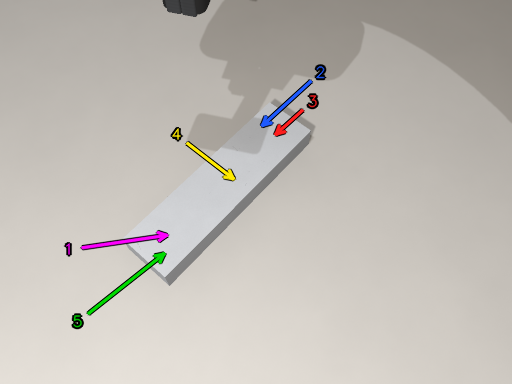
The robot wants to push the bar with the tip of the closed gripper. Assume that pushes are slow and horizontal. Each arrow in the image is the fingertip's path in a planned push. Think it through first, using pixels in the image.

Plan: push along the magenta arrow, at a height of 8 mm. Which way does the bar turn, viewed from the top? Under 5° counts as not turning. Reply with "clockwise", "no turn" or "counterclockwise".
Center of mass: (223, 187)
Path: (82, 247) to (166, 235)
Looking along the push, its line passes 31 mm right of the center of mass.
Pushing on the right turns it counterclockwise.
Answer: counterclockwise
